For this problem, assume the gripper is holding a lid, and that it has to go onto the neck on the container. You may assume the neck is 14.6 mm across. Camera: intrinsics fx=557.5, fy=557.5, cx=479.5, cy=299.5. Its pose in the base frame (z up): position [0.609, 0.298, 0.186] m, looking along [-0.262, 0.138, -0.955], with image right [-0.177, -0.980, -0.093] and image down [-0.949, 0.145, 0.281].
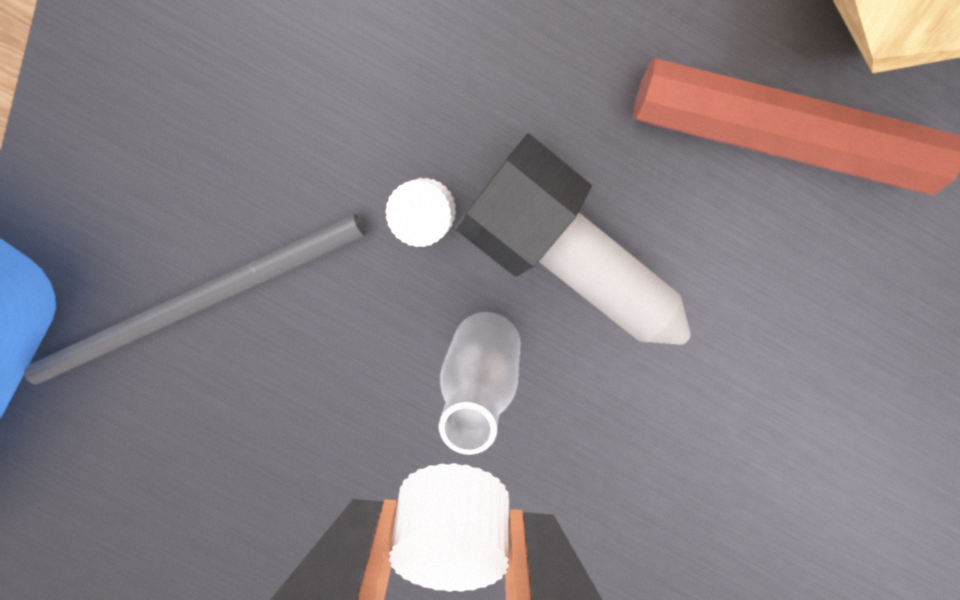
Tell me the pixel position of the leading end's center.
(454, 497)

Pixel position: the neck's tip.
(467, 429)

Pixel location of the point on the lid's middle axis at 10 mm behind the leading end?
(449, 548)

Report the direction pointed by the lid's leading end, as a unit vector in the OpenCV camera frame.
[0.04, -0.62, 0.79]

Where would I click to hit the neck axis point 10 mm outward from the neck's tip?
(462, 450)

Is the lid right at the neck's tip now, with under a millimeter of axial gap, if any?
No

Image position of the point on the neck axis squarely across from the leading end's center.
(446, 524)

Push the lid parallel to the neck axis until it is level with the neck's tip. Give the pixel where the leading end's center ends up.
(474, 407)

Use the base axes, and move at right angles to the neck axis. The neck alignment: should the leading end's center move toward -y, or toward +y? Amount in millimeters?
2.7 mm +y

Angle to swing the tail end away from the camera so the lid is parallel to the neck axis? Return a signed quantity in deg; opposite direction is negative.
-21

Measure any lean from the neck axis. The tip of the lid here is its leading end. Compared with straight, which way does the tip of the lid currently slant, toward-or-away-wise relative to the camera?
Toward the camera

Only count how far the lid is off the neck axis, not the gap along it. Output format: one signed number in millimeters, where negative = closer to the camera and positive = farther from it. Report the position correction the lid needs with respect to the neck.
6.3

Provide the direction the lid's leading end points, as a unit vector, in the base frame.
[0.37, -0.02, -0.93]

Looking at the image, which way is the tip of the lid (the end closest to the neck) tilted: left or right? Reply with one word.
left

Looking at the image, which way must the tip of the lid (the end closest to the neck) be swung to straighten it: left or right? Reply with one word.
right

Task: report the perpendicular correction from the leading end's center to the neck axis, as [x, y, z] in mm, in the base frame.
[-5.7, 2.7, 0.0]
